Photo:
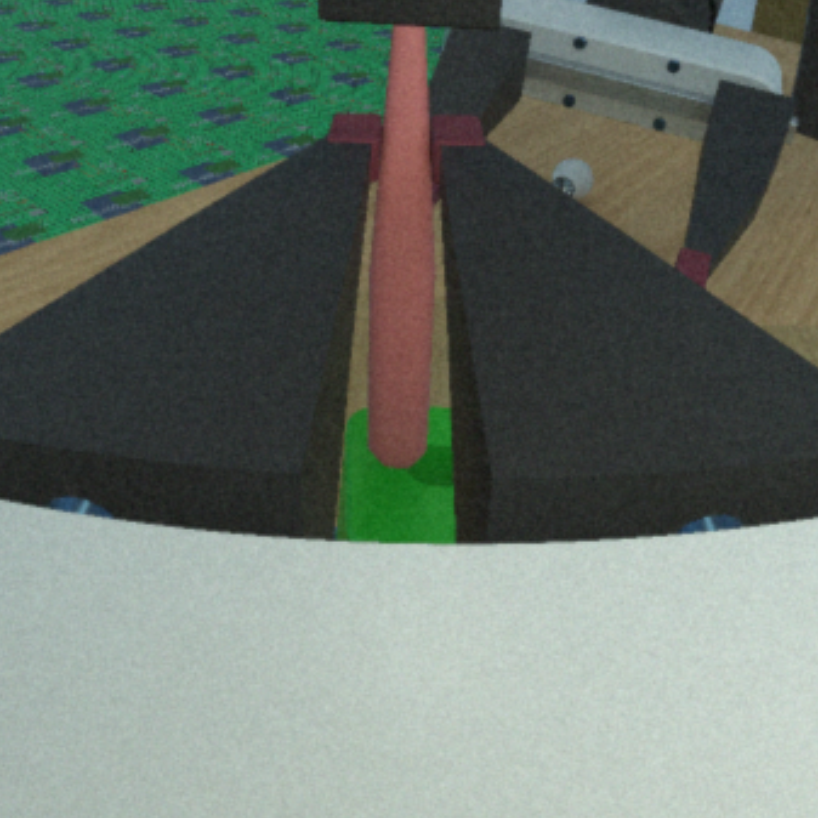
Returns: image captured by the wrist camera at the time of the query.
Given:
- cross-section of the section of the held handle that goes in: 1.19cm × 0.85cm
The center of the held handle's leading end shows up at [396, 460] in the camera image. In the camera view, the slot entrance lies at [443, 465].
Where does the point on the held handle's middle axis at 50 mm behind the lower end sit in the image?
[403, 241]

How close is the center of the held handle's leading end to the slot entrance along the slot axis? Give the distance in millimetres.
1.8 mm

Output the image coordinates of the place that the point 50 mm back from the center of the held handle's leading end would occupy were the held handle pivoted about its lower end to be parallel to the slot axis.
[424, 250]

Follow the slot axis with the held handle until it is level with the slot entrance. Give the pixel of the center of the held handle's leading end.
[396, 466]

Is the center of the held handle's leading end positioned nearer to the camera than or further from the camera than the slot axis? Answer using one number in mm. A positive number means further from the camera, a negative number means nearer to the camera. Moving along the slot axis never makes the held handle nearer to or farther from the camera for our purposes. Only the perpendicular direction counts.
-2.2

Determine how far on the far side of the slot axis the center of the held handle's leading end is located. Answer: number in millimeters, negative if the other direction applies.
-2.2

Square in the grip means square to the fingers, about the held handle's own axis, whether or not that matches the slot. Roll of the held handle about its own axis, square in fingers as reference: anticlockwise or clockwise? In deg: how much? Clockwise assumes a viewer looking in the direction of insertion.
clockwise, 8.5°

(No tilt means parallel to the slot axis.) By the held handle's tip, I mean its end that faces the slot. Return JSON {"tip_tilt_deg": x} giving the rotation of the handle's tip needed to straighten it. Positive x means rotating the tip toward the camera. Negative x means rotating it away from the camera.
{"tip_tilt_deg": -3.1}

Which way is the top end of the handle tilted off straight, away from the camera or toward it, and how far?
Away from the camera, 3.1 degrees

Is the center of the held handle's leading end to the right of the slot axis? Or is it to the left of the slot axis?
left

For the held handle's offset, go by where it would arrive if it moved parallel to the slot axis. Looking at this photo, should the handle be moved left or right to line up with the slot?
It should be moved right.

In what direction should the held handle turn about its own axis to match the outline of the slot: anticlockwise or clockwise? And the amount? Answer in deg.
anticlockwise, 12.5°

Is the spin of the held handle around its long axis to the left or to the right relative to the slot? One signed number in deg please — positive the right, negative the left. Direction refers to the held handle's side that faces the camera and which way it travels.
-12.5

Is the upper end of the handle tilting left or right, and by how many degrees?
Left, 4.6 degrees
